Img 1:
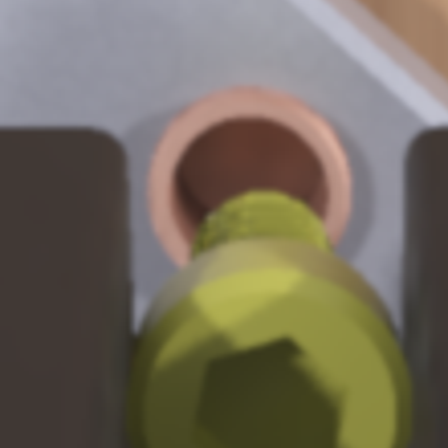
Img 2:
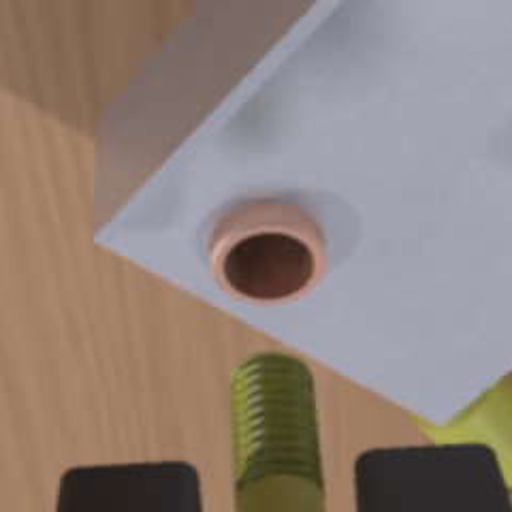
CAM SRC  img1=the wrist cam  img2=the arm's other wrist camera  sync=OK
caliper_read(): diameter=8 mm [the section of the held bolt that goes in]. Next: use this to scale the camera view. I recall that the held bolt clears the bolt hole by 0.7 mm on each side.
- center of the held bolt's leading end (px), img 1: (262, 264)
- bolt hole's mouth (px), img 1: (249, 195)
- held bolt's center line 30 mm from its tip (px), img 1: (269, 402)
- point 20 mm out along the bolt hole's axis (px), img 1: (247, 262)
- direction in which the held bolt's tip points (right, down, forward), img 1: [-0.06, -0.28, 0.96]
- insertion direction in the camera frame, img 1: [-0.05, -0.27, 0.96]
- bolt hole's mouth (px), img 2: (269, 266)
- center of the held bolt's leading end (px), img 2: (271, 378)
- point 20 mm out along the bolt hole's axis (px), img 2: (282, 419)
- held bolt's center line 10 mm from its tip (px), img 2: (277, 465)
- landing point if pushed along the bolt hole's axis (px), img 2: (261, 260)
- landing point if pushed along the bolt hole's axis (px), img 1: (262, 211)
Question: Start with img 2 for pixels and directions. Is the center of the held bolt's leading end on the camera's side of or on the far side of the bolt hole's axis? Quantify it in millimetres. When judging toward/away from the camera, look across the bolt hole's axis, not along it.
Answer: camera's side, 1 mm
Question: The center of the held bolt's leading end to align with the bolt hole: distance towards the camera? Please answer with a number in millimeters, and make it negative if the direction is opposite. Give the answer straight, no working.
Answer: -1
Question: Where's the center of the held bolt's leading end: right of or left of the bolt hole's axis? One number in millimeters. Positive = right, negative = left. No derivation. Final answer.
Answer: -1
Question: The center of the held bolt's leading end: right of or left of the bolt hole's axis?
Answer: left
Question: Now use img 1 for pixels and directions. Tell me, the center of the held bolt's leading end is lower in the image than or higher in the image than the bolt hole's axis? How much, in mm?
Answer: lower, 1 mm
